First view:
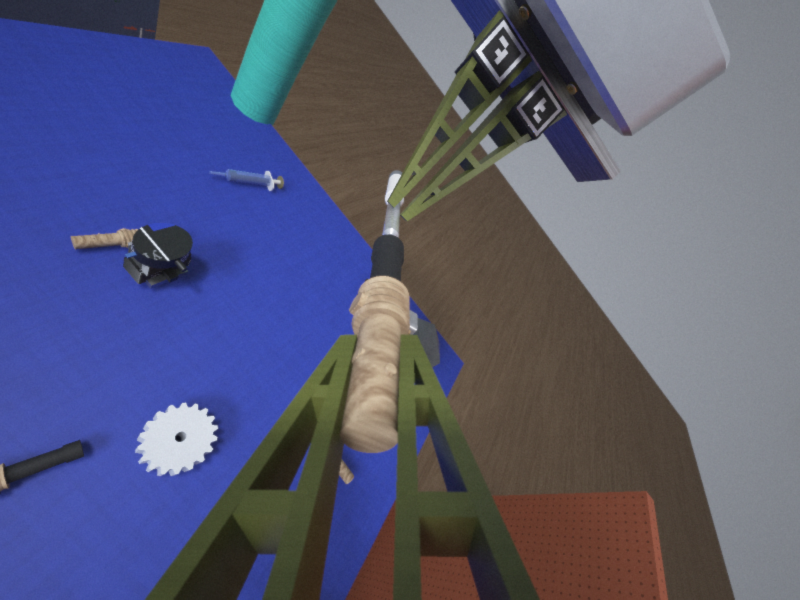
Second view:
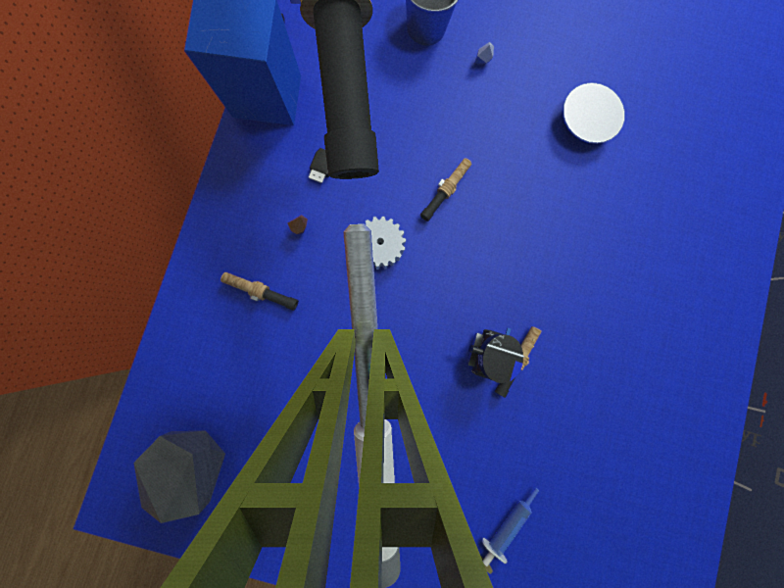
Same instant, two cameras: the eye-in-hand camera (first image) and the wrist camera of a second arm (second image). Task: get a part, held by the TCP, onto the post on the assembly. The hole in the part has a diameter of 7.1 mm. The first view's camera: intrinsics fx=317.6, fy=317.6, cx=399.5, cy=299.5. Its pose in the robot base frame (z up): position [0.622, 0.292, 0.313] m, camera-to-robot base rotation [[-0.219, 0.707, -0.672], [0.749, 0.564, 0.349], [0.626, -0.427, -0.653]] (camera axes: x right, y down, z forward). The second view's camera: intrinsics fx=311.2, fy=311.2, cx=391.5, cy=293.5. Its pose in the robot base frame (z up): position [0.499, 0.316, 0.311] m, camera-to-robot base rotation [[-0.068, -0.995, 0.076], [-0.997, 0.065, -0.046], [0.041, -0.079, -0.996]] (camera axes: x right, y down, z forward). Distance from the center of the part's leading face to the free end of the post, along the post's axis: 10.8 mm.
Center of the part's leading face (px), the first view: (388, 248)
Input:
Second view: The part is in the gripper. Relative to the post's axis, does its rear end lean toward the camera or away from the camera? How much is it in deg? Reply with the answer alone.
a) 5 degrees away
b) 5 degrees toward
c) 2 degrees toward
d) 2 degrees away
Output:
d
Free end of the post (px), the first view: (390, 237)
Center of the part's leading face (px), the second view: (354, 174)
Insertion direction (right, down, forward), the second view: [0.05, 0.97, 0.23]
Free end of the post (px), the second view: (356, 224)
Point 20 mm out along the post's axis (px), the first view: (387, 259)
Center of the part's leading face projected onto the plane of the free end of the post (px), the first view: (389, 237)
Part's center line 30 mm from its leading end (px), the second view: (338, 21)
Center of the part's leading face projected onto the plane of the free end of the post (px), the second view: (357, 224)
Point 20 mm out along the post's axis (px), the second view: (349, 130)
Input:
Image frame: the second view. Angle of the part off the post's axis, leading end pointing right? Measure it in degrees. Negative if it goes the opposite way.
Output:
2
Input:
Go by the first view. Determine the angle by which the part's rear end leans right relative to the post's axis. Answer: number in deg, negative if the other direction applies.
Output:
0
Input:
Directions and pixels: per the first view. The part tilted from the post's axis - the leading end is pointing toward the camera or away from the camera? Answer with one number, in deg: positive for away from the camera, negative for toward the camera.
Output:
-3
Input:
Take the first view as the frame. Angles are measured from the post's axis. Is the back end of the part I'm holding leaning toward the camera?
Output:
No.
